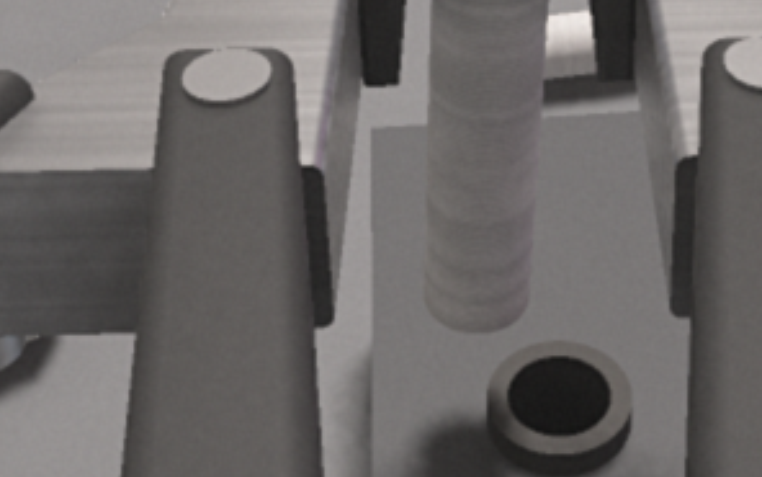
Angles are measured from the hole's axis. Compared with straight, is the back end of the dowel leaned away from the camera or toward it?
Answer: Toward the camera
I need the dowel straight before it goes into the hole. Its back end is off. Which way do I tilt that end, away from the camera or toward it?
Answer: Away from the camera.
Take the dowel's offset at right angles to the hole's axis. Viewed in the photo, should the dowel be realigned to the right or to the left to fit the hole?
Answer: Right
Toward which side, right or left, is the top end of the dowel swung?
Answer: right
